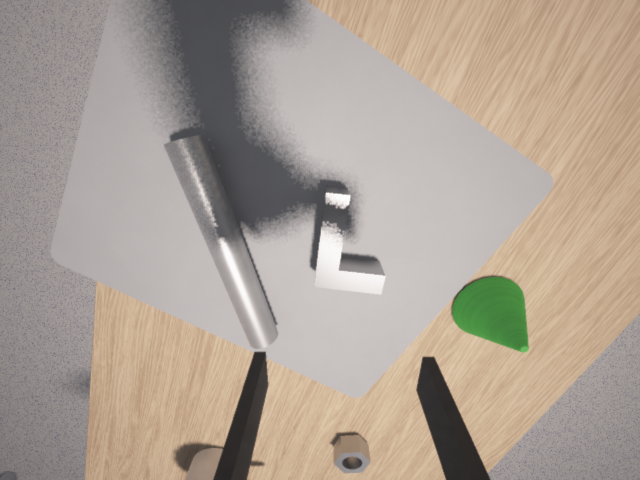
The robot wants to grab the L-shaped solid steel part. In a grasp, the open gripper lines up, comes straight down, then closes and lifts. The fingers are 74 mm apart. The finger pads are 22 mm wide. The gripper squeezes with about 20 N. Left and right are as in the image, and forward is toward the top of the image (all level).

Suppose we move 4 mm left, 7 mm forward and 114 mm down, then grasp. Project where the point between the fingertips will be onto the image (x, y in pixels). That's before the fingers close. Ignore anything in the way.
(331, 256)

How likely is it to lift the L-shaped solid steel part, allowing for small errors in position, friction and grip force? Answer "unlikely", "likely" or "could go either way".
could go either way

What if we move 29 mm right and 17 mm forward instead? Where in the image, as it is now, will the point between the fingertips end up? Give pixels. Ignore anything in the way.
(406, 343)

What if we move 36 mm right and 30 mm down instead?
(402, 329)

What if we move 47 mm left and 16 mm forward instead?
(245, 341)

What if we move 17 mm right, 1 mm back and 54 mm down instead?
(365, 305)
